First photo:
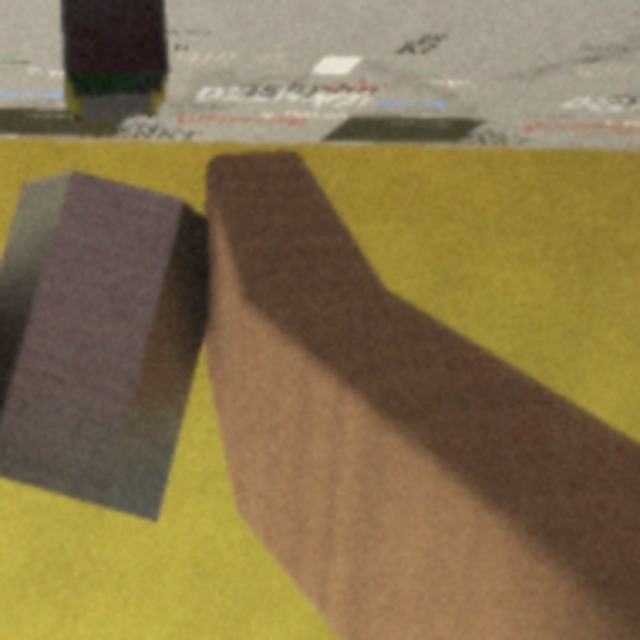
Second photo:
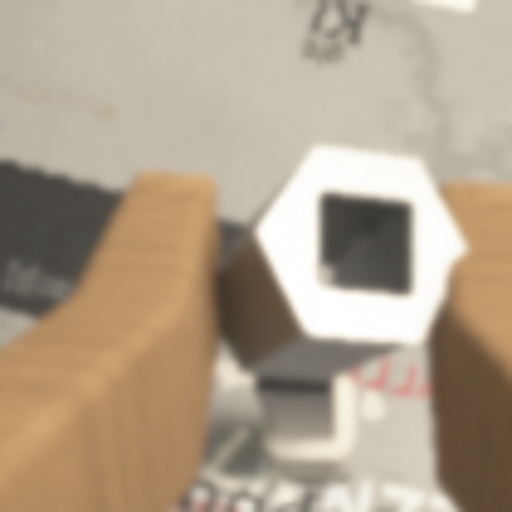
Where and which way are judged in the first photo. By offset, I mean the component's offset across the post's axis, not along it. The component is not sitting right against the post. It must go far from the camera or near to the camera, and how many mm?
Near to the camera, by 4.0 mm.
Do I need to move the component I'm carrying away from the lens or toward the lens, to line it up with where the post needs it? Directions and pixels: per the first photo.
I need to move it toward the lens.
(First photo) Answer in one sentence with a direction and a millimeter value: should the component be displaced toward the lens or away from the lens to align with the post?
It should be displaced 4.0 mm toward the lens.
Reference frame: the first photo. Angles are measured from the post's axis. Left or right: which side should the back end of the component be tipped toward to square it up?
Right
